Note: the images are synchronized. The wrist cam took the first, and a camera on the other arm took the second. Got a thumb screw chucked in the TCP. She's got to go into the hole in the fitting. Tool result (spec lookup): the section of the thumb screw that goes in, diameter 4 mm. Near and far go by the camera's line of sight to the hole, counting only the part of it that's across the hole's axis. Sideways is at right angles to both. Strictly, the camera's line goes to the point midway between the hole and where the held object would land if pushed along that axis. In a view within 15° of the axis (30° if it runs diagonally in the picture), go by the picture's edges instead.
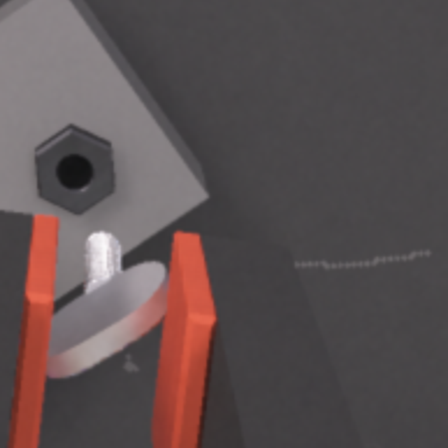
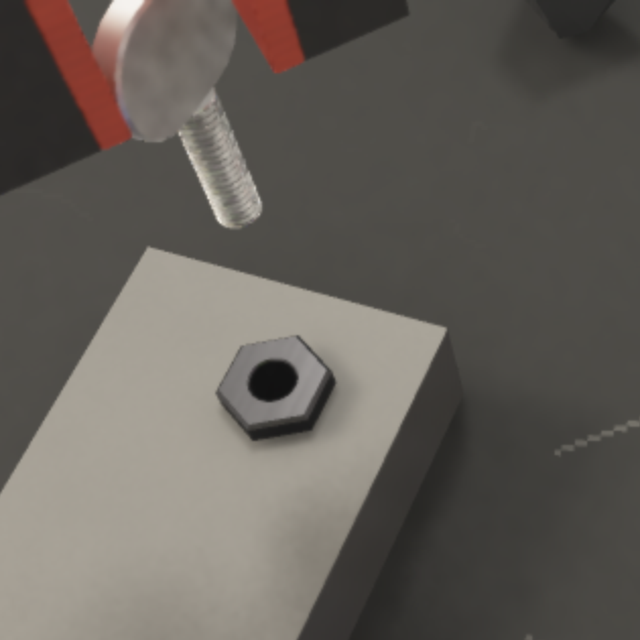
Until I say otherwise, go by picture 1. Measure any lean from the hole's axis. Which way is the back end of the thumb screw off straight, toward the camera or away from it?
Toward the camera, by 3°.

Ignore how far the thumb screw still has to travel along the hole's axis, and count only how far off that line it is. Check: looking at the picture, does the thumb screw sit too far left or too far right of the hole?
Too far right

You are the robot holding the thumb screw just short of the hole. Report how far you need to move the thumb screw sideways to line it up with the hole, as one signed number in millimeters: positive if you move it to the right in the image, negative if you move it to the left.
-3.4 mm
